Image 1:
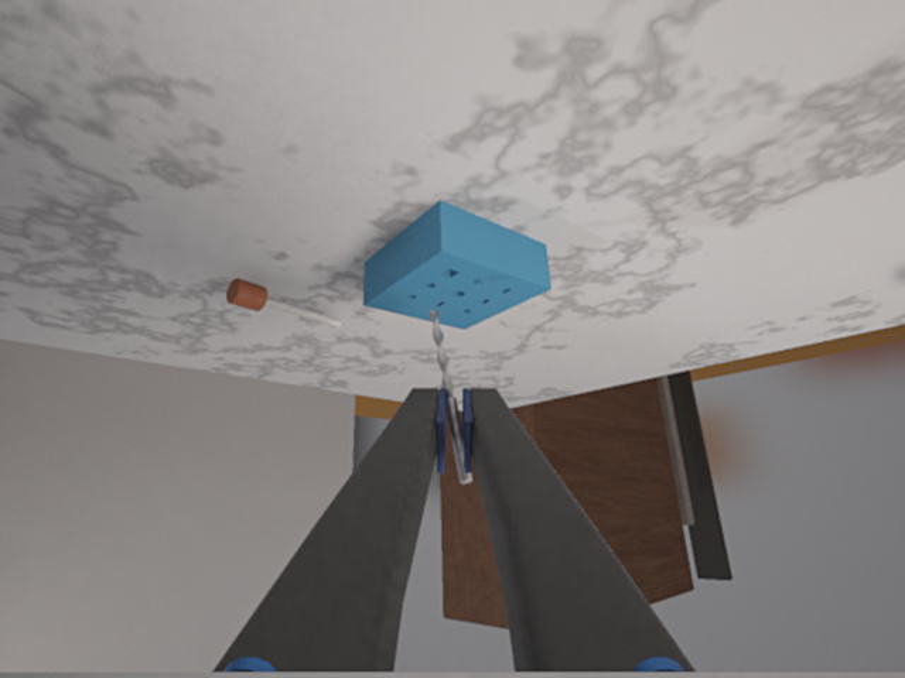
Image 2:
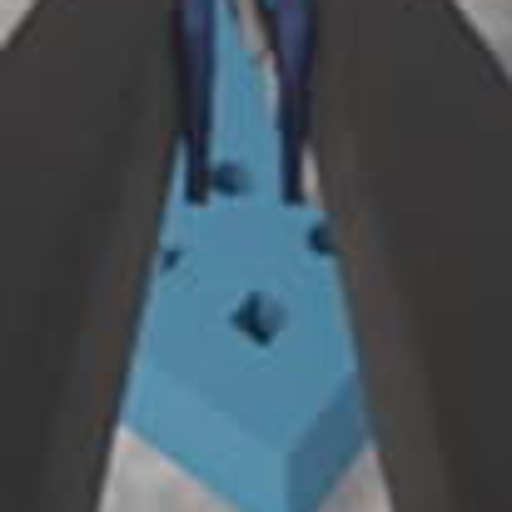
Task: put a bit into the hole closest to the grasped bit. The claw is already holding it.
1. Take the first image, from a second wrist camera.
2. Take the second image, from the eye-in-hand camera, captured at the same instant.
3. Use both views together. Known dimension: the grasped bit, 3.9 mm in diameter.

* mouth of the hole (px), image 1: (429, 285)
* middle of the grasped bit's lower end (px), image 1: (433, 311)
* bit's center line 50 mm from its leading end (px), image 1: (459, 445)
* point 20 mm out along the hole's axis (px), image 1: (430, 335)
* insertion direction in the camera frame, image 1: [-0.03, -0.94, 0.35]
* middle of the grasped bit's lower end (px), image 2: (313, 201)
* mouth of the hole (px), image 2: (325, 238)
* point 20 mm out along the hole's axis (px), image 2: (324, 129)
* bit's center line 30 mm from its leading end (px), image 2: (265, 54)
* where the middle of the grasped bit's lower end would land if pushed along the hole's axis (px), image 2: (314, 265)
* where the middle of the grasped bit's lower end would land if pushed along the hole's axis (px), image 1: (432, 281)
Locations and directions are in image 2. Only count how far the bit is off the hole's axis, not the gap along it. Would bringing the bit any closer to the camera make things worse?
Yes
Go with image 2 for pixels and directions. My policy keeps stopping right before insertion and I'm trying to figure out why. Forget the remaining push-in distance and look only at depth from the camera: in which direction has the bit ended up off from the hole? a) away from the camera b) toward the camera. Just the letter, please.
b
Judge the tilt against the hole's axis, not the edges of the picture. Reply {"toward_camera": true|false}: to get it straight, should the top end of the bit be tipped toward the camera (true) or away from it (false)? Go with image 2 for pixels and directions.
{"toward_camera": false}
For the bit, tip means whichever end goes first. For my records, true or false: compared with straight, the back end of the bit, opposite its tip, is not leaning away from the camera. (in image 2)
True
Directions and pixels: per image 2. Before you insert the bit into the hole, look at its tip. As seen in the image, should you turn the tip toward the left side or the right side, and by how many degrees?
The left side, 8 degrees
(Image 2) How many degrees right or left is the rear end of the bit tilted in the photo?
8° left.
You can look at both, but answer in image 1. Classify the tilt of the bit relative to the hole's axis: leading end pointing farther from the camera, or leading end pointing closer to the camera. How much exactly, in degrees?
farther, 8°
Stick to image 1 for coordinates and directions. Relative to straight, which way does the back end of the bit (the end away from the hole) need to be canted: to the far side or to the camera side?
Far side
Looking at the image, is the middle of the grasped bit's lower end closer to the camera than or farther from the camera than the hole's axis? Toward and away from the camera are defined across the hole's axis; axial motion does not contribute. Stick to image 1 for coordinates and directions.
closer
